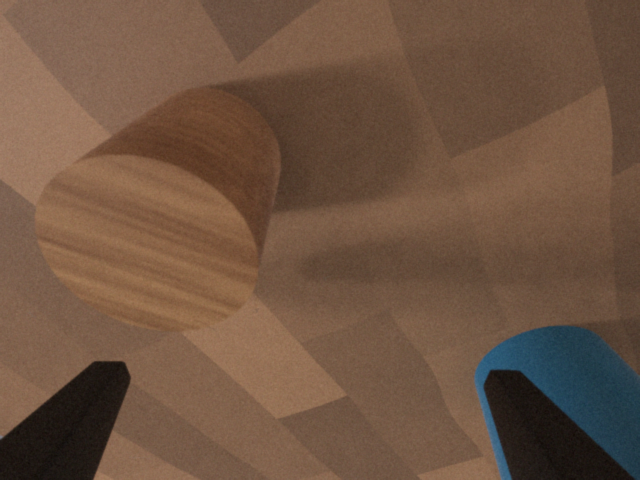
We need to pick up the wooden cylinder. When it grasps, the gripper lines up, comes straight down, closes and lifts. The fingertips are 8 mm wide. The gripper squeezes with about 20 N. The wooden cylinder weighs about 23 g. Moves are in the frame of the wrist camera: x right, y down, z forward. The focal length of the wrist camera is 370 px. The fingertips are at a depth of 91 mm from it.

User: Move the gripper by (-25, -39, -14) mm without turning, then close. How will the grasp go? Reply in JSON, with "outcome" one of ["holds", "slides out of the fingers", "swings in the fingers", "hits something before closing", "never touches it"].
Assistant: {"outcome": "holds"}

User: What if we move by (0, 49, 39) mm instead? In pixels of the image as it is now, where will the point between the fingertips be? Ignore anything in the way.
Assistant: (312, 474)

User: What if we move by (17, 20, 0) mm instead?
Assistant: (376, 456)

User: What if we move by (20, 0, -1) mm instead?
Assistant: (391, 375)

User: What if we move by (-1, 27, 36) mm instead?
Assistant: (309, 413)

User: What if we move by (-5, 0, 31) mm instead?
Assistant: (298, 339)

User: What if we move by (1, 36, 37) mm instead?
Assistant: (314, 439)
